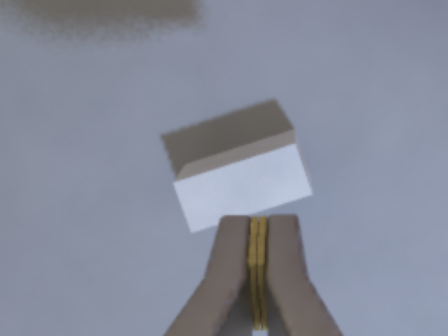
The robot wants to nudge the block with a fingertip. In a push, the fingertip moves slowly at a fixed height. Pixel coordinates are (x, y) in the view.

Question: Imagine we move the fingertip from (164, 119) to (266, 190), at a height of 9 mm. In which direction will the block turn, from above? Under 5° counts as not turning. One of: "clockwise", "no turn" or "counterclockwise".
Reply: counterclockwise
